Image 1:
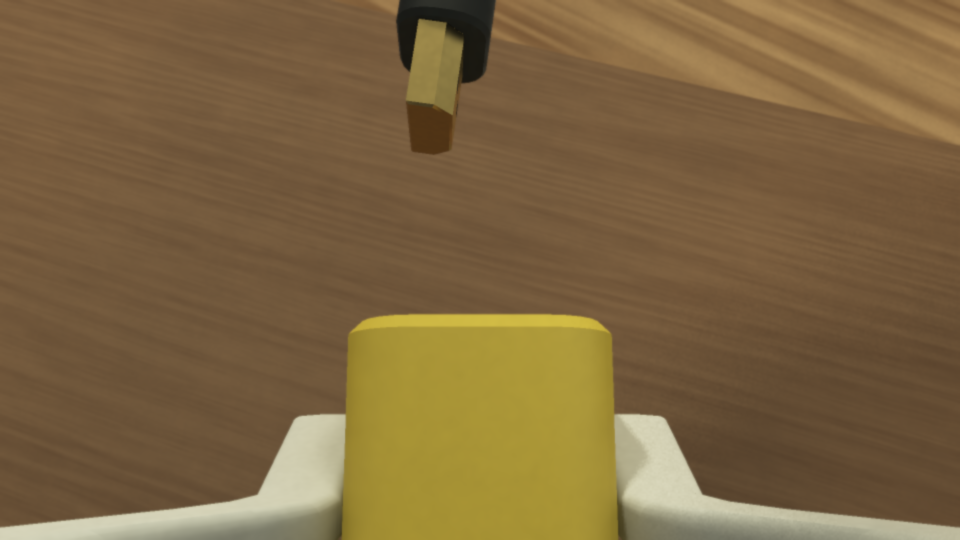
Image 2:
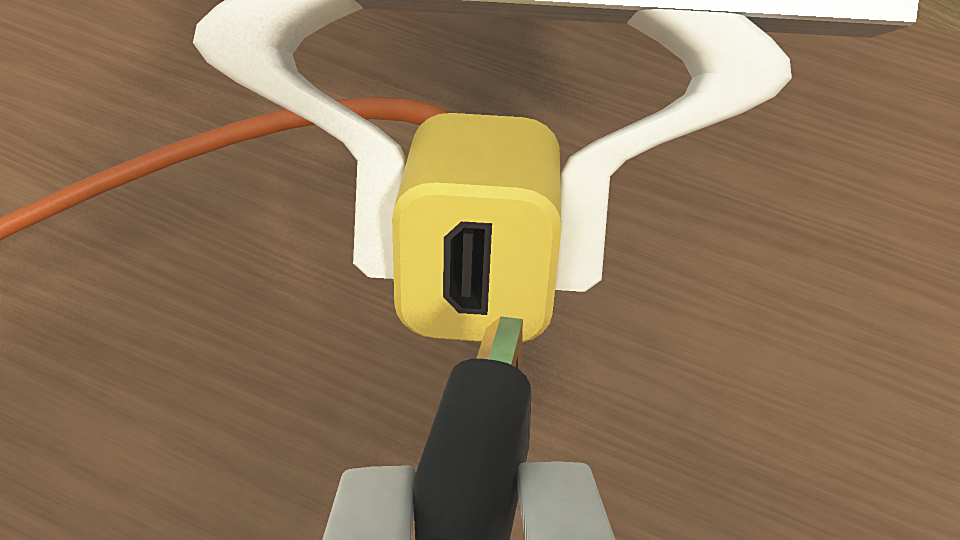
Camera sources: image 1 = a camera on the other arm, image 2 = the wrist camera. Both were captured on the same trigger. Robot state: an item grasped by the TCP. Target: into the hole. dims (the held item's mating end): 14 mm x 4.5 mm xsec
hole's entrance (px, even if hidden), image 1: (491, 335)
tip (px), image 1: (430, 132)
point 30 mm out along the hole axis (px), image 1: (490, 55)
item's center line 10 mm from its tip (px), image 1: (443, 43)
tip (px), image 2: (504, 360)
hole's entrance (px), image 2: (466, 269)
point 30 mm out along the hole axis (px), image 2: (446, 417)
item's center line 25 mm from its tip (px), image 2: (461, 518)
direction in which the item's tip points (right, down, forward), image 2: [0.20, -0.56, 0.81]
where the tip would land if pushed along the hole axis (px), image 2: (510, 264)
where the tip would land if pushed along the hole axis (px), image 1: (427, 333)
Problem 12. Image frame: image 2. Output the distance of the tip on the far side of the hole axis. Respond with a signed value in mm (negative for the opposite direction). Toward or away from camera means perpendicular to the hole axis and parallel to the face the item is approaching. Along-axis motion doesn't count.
-1.6
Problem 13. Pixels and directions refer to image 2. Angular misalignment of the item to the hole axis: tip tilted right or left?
right
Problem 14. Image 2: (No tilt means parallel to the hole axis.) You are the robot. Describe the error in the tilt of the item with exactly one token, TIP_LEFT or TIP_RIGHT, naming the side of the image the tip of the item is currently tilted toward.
TIP_RIGHT
